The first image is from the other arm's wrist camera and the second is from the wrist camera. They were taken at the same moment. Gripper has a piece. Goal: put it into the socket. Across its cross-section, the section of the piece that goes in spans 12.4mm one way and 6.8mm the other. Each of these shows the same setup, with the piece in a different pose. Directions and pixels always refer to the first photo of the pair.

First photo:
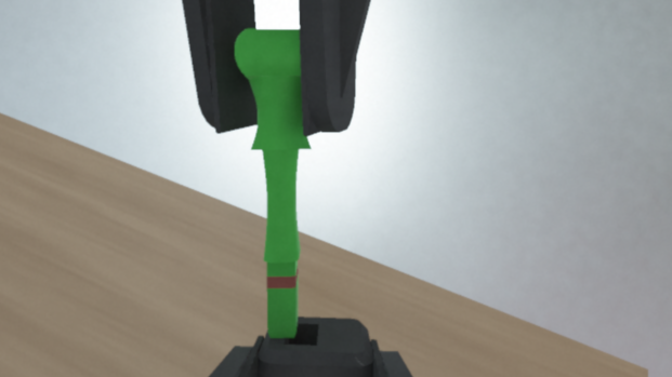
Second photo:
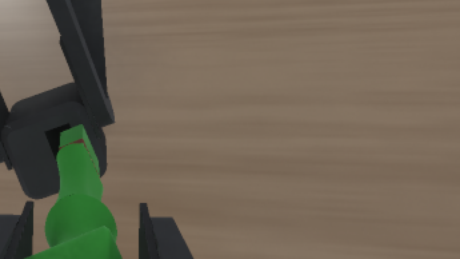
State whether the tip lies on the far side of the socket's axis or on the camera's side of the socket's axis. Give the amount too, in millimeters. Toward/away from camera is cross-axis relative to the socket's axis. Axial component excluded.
far side, 0.5 mm
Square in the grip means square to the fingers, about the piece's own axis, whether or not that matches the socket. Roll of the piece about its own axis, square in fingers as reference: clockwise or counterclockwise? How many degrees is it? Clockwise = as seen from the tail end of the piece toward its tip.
counterclockwise, 23 degrees
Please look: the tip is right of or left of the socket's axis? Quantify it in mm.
left, 4.6 mm
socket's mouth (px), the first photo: (302, 333)

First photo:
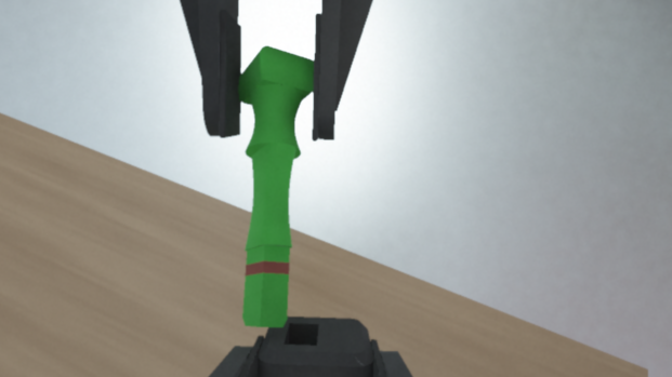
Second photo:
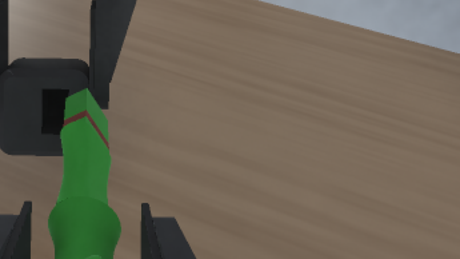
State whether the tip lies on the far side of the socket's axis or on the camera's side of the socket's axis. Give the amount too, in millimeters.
camera's side, 1.7 mm
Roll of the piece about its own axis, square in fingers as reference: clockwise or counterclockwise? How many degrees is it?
counterclockwise, 30 degrees
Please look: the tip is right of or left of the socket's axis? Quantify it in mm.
left, 9.6 mm
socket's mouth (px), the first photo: (302, 333)

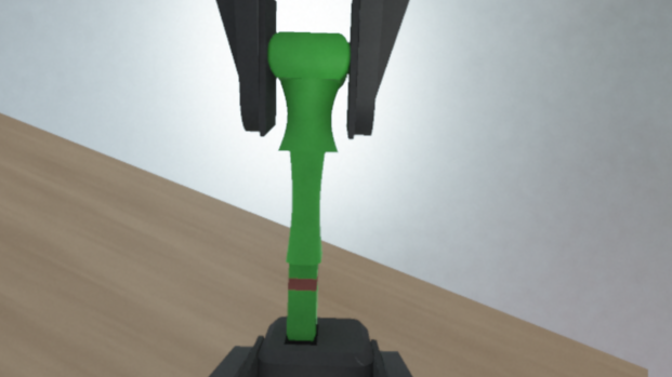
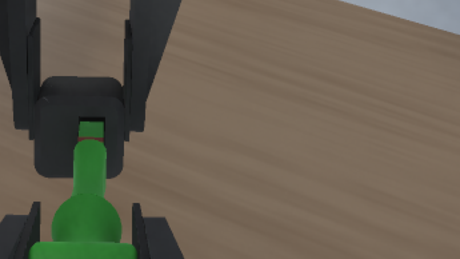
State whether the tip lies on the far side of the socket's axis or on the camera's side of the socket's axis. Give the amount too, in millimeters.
0.0 mm
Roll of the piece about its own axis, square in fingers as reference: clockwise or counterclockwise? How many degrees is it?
0 degrees
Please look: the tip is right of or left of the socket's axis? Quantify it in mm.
0.0 mm
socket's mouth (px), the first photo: (302, 333)

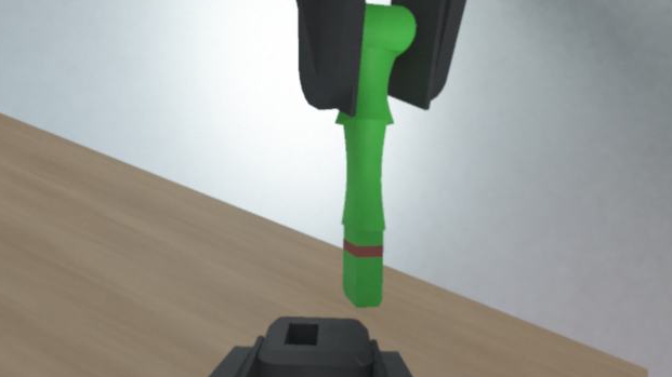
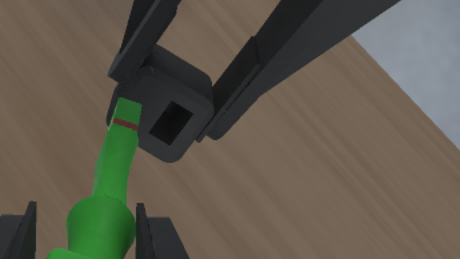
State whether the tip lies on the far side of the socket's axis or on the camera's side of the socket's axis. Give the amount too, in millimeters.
far side, 1.2 mm
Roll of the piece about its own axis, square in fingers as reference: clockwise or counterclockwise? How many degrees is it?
clockwise, 16 degrees
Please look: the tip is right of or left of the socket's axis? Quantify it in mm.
right, 14.6 mm
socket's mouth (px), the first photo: (302, 333)

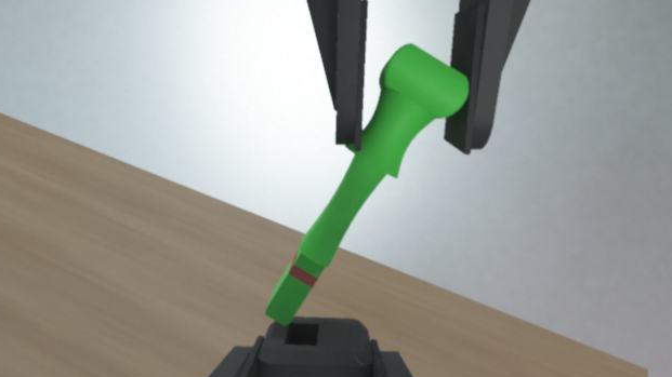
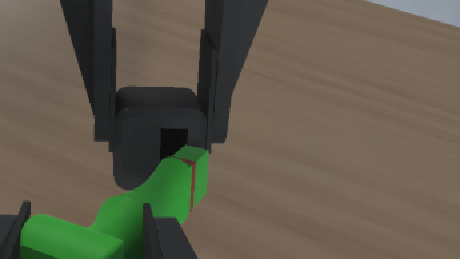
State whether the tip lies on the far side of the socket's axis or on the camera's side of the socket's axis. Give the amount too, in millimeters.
far side, 3.1 mm
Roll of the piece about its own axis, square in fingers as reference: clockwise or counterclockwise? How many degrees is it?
clockwise, 2 degrees
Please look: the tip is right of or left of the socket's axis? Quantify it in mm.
left, 6.3 mm
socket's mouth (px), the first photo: (302, 333)
